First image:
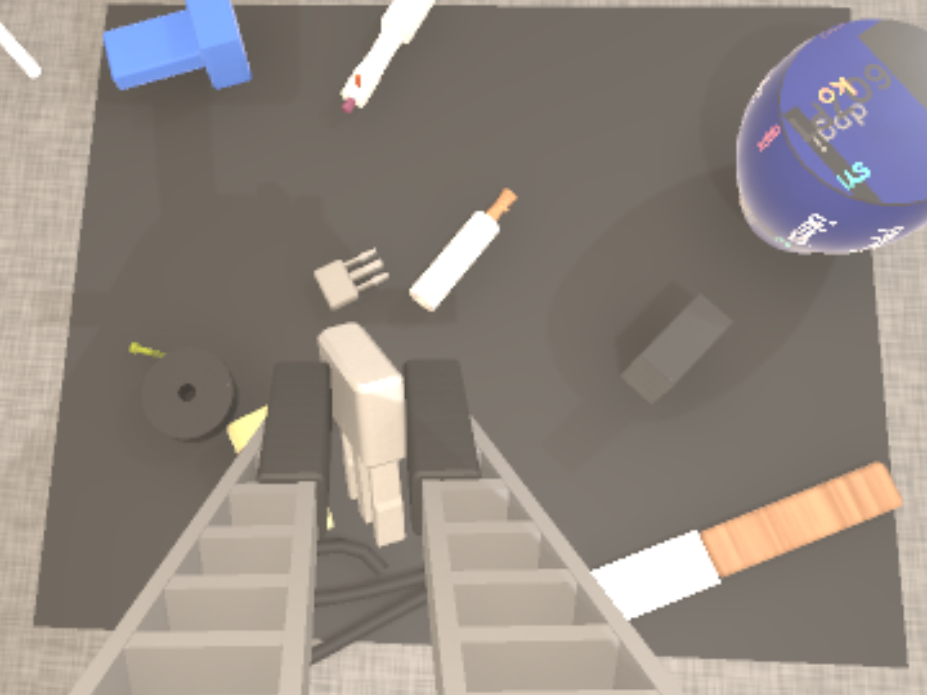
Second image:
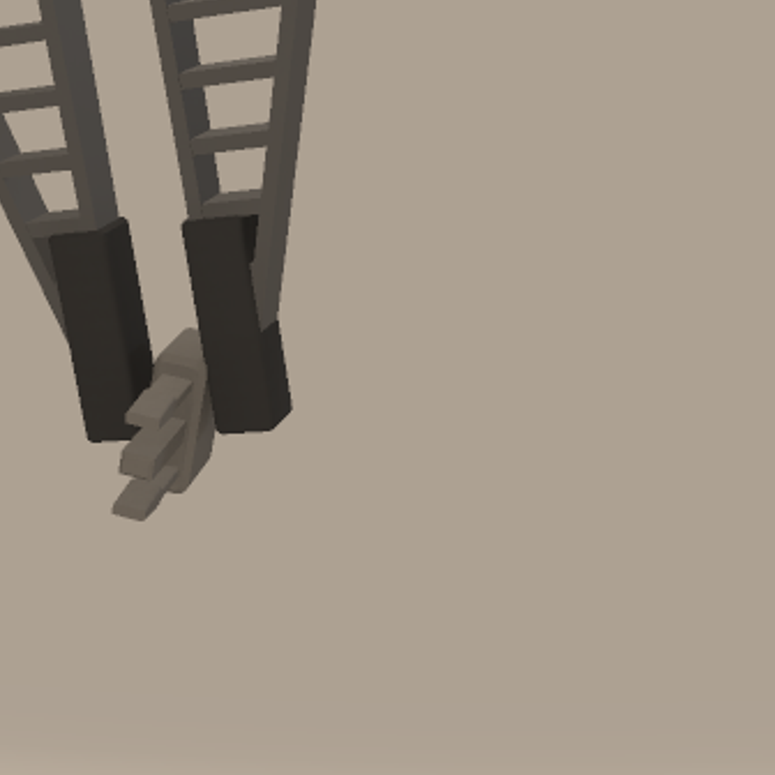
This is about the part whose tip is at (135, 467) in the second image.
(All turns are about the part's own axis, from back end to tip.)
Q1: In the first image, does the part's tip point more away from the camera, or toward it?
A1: Away
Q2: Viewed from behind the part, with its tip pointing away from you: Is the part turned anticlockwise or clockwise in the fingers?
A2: Anticlockwise
